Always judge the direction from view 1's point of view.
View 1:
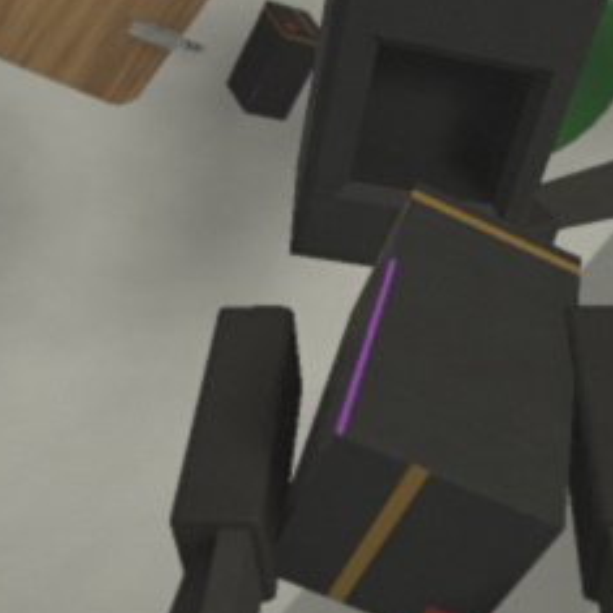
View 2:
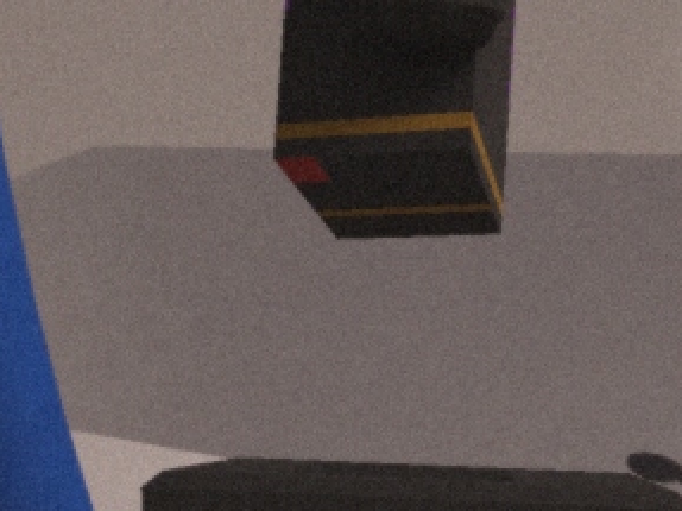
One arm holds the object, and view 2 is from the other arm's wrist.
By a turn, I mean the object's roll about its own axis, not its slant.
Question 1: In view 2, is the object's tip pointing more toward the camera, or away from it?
Toward
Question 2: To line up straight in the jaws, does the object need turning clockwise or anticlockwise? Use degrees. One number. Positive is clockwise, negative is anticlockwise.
-24
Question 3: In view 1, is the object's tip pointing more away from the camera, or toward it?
Away
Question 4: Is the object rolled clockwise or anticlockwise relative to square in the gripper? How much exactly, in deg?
Clockwise, 24°
